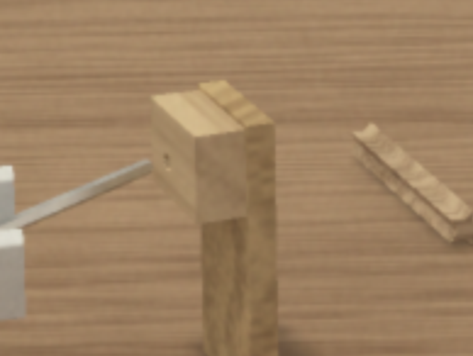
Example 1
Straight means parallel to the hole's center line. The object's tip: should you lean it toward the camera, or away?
toward
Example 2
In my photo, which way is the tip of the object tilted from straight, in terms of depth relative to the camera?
Away from the camera
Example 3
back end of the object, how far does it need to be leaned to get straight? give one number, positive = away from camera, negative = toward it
+28°
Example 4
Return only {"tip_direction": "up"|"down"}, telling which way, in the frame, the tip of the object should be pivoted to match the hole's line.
{"tip_direction": "down"}
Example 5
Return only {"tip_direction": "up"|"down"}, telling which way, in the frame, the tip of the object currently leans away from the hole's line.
{"tip_direction": "up"}
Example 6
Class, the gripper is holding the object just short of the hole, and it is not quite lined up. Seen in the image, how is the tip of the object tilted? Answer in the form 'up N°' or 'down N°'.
up 11°
